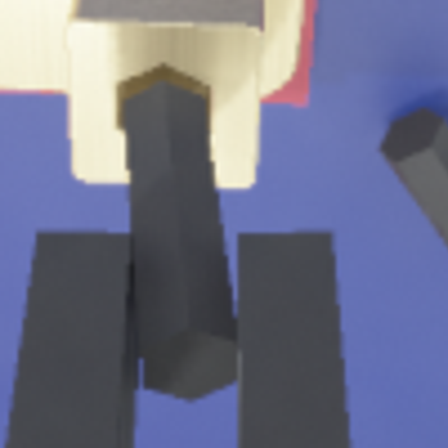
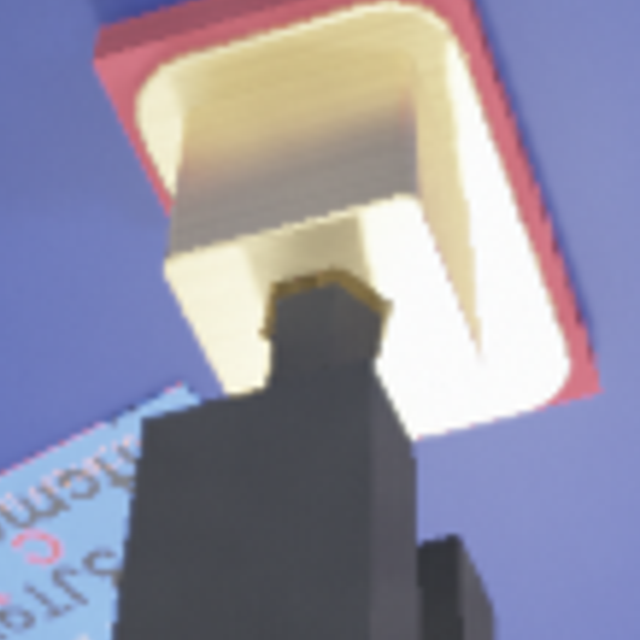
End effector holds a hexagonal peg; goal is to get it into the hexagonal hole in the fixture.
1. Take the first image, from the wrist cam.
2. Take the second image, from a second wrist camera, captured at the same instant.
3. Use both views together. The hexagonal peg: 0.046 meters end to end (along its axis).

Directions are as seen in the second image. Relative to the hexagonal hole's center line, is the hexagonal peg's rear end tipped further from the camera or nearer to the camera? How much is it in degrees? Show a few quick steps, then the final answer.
Leading end at x=325, y=331
10 mm back along its center line: x=319, y=386
If it were straight, that would be at x=324, y=395
The difference has a component of 8.5 px nearer to the camera
At about 6.92 px/mm, that's 8.5 / 6.92 = 1.2 mm
Its rear end leans asin(1.2 / 10) = 7° that way, so its leading end points further from the camera
Answer: 7° nearer

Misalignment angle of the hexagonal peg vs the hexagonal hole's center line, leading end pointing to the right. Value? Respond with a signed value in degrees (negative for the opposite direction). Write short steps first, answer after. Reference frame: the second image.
Leading end at x=325, y=331
10 mm back along its center line: x=319, y=386
If it were straight, that would be at x=324, y=395
The difference has a component of 4.2 px to the left
At about 9.61 px/mm, that's 4.2 / 9.61 = 0.4 mm
Its rear end leans asin(0.4 / 10) = 2° that way, so its leading end points to the right
Answer: 2
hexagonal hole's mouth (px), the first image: x=163, y=109
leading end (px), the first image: x=164, y=117
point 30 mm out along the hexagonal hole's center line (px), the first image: x=147, y=259
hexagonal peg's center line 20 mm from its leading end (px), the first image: x=174, y=215
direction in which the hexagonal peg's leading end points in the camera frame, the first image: [-0.11, -0.56, 0.82]
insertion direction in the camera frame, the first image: [0.02, -0.56, 0.83]
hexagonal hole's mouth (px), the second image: x=326, y=320
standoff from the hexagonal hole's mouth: 2.0 mm
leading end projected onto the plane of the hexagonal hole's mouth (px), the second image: x=325, y=319
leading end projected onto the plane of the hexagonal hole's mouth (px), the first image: x=165, y=108

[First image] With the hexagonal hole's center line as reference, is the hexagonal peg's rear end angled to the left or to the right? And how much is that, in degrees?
8° right
